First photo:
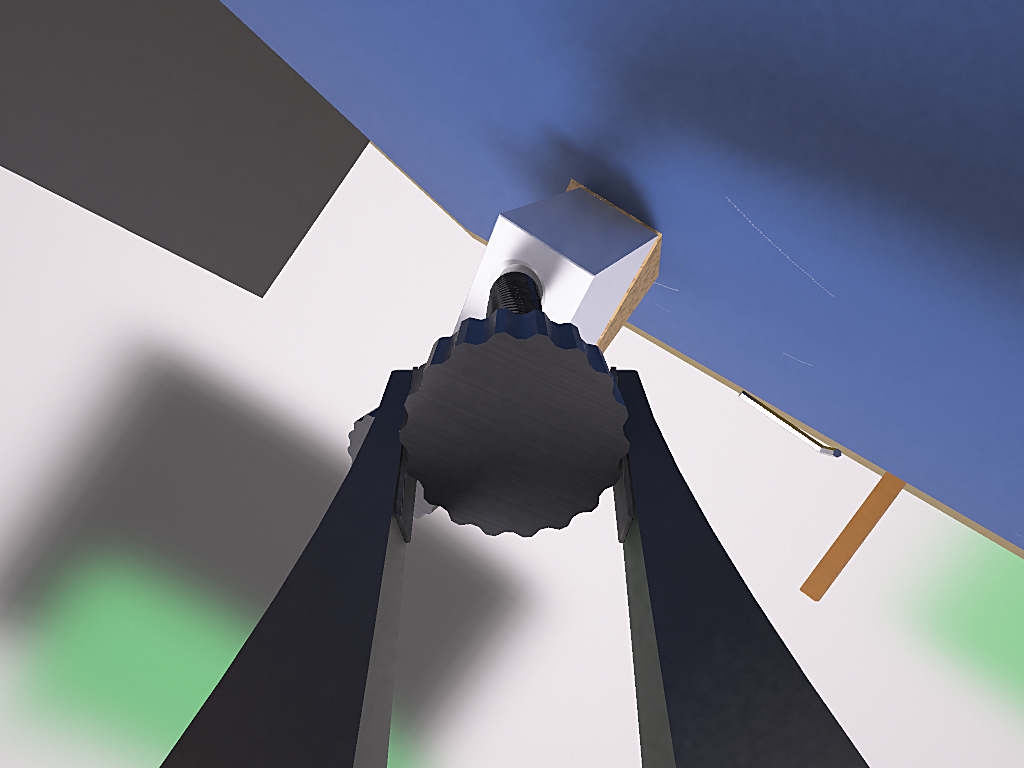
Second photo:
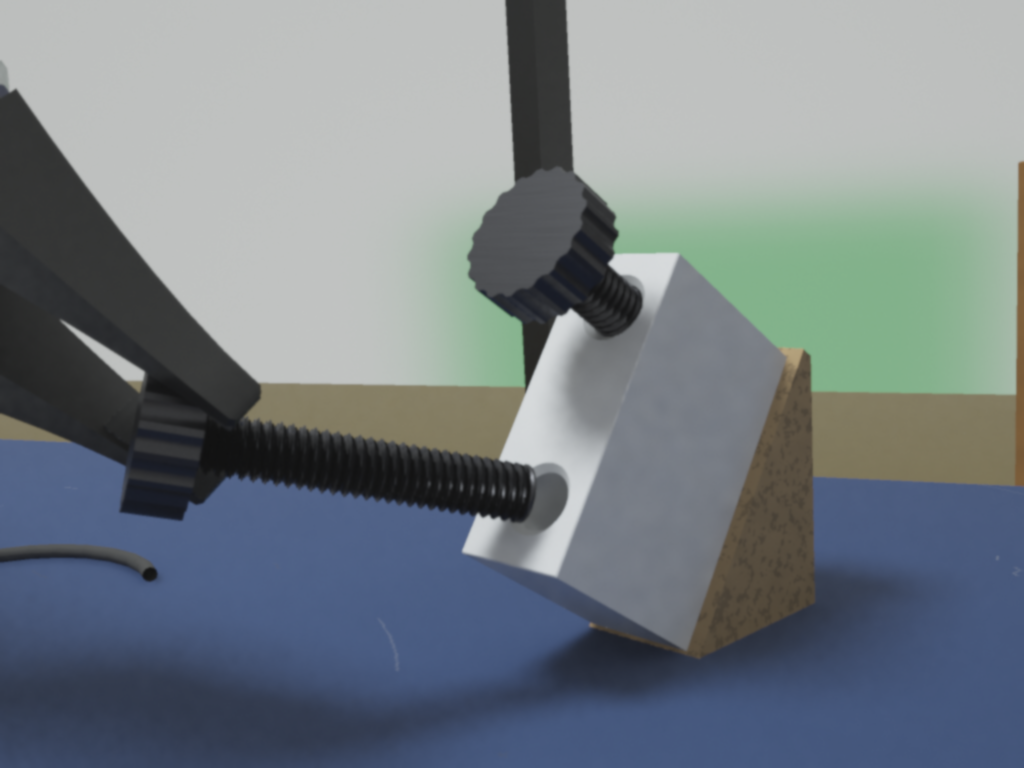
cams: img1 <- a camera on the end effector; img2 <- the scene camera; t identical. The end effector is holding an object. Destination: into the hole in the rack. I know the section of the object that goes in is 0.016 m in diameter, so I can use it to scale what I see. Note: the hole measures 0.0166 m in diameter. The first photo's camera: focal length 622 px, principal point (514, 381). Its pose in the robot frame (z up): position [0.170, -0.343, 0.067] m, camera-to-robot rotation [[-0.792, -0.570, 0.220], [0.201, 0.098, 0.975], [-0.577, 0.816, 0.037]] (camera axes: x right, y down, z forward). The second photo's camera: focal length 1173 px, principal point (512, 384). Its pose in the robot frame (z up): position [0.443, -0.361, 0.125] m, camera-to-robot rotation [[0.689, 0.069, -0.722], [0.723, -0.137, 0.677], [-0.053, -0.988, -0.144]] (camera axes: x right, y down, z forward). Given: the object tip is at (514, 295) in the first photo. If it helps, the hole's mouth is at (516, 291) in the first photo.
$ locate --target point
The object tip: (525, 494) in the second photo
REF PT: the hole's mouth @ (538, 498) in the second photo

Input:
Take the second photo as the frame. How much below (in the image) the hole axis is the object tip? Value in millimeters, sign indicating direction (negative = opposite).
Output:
0.8

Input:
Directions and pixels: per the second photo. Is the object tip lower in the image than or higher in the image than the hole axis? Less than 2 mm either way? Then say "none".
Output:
none

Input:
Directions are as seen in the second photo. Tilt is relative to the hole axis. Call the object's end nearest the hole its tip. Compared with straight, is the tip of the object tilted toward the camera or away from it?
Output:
The tip is tilted 21.3° toward the camera.

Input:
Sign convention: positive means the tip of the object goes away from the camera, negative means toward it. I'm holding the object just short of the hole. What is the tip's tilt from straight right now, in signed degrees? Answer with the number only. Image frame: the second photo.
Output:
-21.3

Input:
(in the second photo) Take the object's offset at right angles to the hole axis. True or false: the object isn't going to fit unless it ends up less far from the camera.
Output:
True

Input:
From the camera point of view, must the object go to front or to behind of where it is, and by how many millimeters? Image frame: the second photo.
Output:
To front, 1.1 mm

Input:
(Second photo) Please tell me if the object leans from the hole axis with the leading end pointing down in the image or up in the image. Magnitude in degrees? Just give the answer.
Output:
21.2 degrees up

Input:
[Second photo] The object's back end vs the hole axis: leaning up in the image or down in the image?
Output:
Down
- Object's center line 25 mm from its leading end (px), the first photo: (514, 318)
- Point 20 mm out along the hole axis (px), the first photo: (483, 309)
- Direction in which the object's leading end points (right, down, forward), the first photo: [0.00, -0.38, 0.93]
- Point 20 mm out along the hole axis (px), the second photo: (489, 467)
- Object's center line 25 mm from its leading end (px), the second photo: (434, 479)
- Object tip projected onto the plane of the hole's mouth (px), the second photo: (534, 499)
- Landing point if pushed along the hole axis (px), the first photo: (520, 292)

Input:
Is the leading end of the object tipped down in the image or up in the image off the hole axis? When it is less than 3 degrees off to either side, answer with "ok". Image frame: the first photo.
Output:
Up

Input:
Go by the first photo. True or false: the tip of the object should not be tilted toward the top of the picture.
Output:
True

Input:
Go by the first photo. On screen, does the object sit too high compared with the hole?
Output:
No

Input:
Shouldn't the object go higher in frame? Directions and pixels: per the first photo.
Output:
Yes
